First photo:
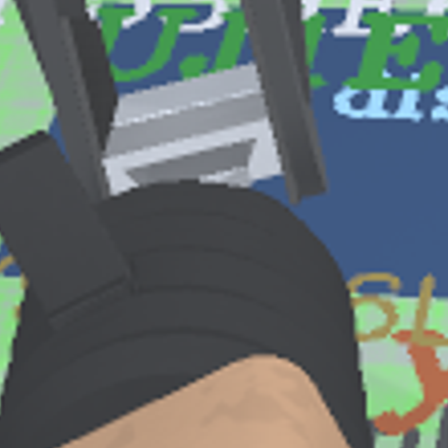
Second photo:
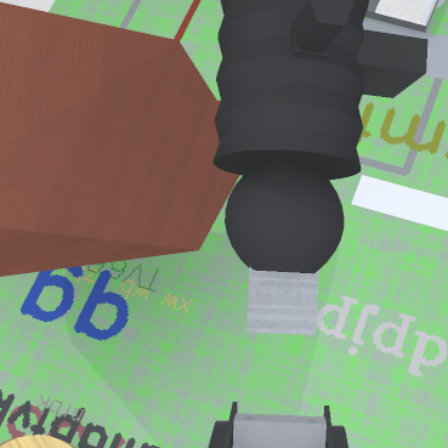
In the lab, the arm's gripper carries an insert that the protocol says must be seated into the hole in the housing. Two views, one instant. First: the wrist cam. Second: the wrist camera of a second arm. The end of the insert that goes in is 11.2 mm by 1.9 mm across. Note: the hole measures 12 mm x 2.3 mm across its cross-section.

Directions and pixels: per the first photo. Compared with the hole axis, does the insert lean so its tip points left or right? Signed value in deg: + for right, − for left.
-2

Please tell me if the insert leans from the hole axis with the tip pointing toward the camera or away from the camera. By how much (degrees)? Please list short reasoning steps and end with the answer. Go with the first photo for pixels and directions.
If it were straight, the insert would be seen about 17° from end-on
It's seen about 20° from end-on
Its tail end leans 20 - 17 = 3° away from the camera, so its tip points toward the camera
Answer: Toward, 3°

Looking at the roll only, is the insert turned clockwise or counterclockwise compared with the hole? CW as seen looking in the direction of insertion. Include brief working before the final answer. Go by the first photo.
Across its tip, its midline runs from [136, 233] to [248, 177]
Matched to the hole, that would run from [130, 220] to [253, 190]
So it's rolled about 13° counterclockwise
Answer: Counterclockwise

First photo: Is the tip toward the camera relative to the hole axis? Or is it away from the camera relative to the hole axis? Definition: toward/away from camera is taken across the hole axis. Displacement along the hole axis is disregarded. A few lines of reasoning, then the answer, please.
The first photo: tip at [192, 205], hole at [192, 166]
The second photo: tip at [280, 333], hole at [280, 418]
Let g be the gap along the axis, d the offset away from the first photo's camera, and s the offset to the right in the first photo
s ≈ 0.4 mm
In the first photo it looks 3.1 mm out along the axis: 0.27 g + 0.96 d = 3.1
In the second photo it looks 13.3 mm out along the axis: 0.97 g + 0.22 d + 0.09 s = 13.3
Solving: g = 13.8 mm, d = -0.7 mm
Answer: Toward
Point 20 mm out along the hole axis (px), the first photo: [183, 236]
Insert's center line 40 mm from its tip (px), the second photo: [291, 78]
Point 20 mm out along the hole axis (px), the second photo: [286, 294]
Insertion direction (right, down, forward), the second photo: [-0.05, 0.99, 0.11]
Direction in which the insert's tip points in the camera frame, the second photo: [-0.04, 1.00, 0.04]
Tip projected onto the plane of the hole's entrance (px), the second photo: [276, 419]
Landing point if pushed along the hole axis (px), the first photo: [197, 158]

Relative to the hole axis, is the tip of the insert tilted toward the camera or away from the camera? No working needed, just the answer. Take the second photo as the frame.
Toward

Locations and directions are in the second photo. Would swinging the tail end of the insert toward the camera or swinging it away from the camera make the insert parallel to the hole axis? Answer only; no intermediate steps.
Toward
